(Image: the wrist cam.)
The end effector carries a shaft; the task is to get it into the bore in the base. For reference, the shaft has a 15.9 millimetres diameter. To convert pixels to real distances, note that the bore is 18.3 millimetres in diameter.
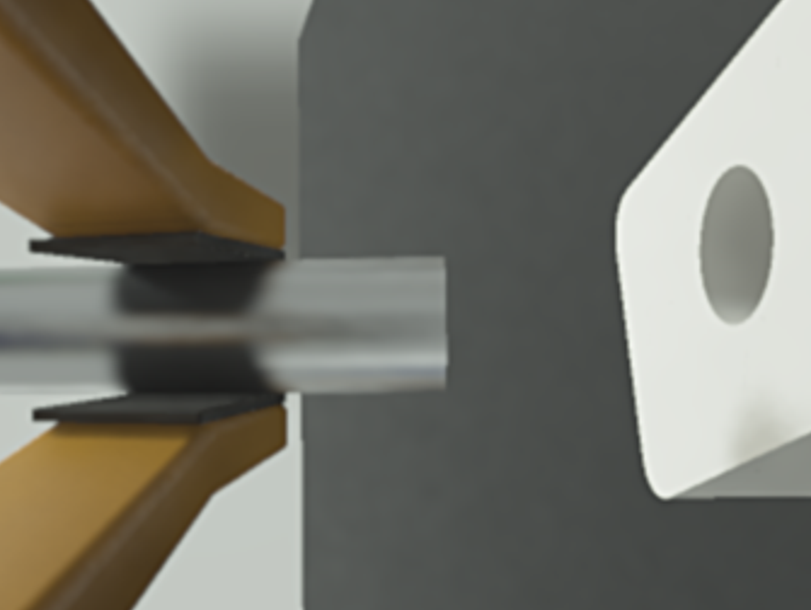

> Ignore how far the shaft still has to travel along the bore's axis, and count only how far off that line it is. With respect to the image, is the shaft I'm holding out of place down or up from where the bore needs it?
down

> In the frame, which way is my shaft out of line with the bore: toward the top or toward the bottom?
bottom

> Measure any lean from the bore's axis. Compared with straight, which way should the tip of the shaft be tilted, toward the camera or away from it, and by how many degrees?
Away from the camera, 11°

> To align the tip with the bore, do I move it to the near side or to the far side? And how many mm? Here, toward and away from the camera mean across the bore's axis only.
Near side, 2.6 mm

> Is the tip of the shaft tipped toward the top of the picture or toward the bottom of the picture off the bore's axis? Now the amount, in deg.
Up, 1°
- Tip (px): (444, 324)
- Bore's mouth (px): (733, 245)
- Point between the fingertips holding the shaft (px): (215, 327)
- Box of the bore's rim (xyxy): [698, 164, 774, 325]
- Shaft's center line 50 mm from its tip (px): (35, 330)
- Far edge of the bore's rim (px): (698, 248)
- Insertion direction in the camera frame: [1.00, -0.01, 0.00]
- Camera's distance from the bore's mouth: 14.4 cm
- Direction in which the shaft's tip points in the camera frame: [0.98, -0.01, -0.19]
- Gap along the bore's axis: 32.4 mm
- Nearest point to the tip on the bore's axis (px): (449, 248)
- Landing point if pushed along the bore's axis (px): (722, 321)
